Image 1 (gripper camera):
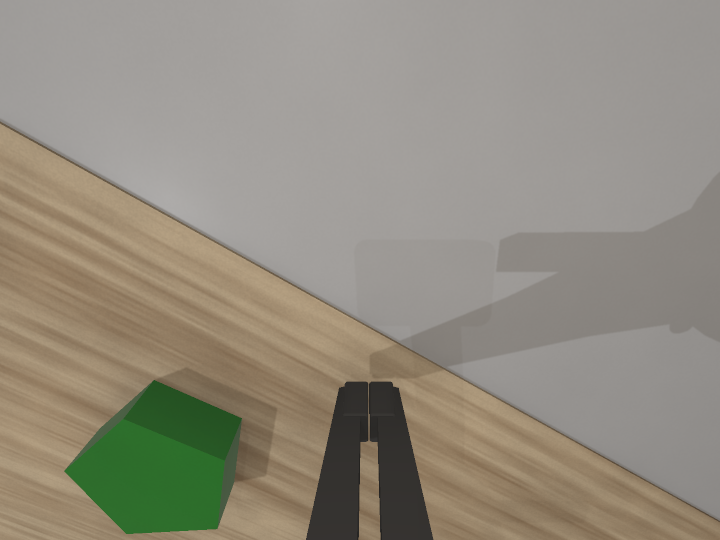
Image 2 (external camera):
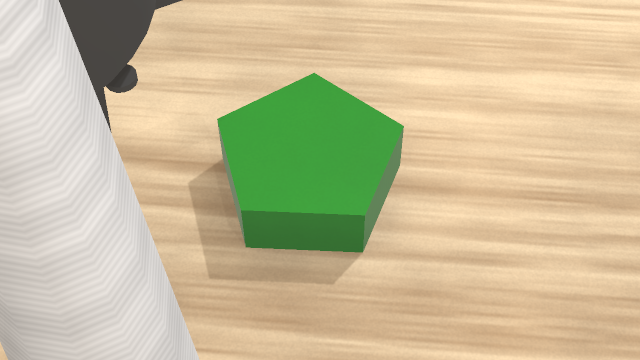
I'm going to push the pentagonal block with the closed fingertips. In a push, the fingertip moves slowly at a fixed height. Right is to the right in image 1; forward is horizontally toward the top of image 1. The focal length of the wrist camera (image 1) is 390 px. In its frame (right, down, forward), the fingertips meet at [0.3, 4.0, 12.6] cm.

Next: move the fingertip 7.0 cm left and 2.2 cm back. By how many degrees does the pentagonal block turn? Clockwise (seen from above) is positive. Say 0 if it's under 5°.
-18
